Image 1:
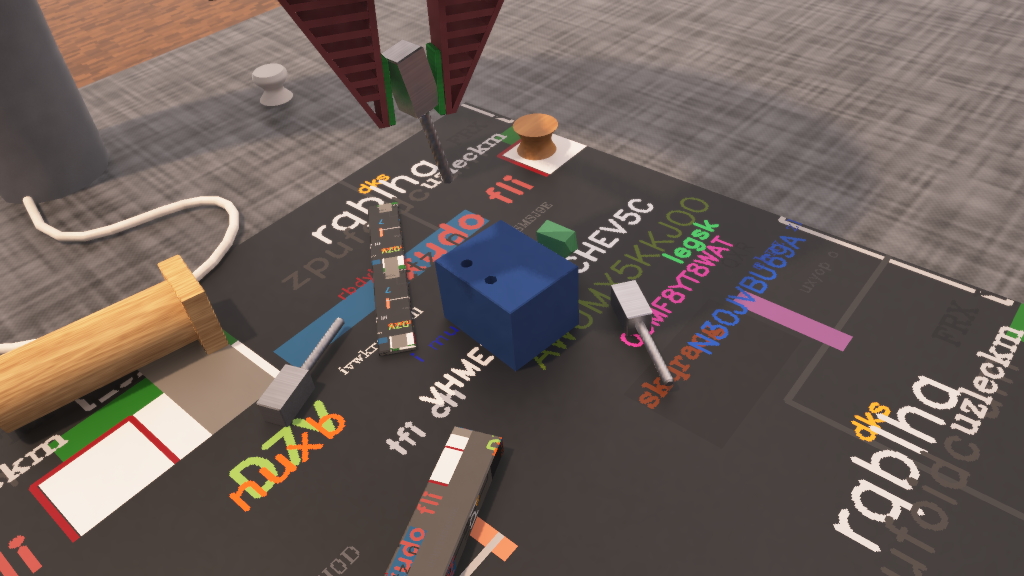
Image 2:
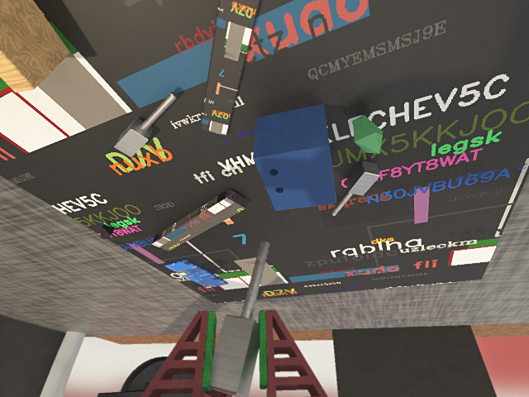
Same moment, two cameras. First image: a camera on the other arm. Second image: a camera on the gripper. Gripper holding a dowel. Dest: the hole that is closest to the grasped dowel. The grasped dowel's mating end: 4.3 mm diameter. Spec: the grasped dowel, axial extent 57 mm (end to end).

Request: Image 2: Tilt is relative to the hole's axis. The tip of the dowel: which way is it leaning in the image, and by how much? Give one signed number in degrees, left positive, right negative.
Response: -10°

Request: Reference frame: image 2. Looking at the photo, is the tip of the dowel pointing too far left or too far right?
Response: It's pointing too far right.
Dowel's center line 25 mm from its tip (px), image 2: (251, 296)
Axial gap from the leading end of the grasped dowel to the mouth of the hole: 43.1 mm
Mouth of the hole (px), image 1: (466, 263)
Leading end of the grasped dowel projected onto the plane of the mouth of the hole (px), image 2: (269, 171)
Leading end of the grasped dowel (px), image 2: (265, 242)
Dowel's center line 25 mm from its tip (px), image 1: (429, 129)
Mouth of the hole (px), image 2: (273, 172)
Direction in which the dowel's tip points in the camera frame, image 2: [0.23, -0.77, 0.60]
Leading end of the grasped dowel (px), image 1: (448, 181)
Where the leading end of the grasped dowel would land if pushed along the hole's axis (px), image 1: (461, 265)
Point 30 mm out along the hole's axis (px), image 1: (458, 206)
